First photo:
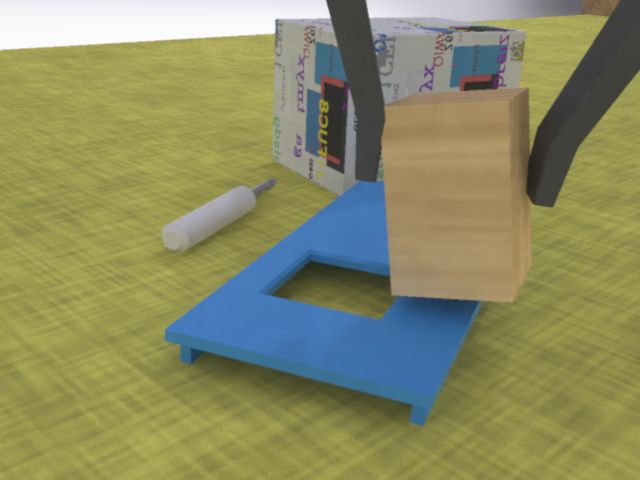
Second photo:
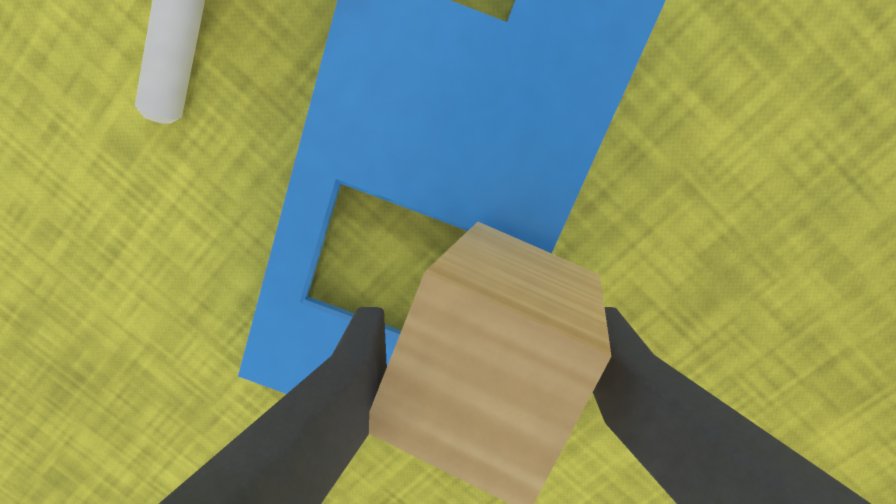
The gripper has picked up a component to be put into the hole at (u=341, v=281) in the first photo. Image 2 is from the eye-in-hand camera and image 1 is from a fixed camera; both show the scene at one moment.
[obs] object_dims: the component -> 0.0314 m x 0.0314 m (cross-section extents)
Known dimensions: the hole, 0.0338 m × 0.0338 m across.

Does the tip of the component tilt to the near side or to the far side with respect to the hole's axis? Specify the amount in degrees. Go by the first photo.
5 degrees to the near side
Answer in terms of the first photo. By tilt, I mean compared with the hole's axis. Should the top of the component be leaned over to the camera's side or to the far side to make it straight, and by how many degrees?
To the camera's side, 5 degrees.
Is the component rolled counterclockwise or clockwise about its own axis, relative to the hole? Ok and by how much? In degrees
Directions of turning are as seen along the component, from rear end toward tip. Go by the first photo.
1 degree clockwise
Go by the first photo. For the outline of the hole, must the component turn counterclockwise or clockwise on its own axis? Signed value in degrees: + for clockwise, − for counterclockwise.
-1
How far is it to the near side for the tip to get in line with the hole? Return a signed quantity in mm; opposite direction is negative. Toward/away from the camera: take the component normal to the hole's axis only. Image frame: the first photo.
-3.4
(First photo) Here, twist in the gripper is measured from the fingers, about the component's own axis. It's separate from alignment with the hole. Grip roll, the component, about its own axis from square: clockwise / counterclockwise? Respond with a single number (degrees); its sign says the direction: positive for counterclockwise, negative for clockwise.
-22
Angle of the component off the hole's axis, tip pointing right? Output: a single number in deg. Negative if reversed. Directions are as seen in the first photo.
8
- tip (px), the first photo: (464, 279)
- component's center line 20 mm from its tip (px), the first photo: (461, 208)
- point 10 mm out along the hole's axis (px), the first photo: (343, 248)
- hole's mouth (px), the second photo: (382, 267)
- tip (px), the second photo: (512, 304)
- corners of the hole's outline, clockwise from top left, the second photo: (338, 184), (466, 231), (422, 344), (303, 301)
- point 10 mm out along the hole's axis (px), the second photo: (374, 281)
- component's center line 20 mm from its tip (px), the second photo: (501, 332)
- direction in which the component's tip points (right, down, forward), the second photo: [0.22, -0.21, 0.95]
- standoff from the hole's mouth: 5.6 mm
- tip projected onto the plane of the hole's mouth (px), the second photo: (511, 295)
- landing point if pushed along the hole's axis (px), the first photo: (461, 297)
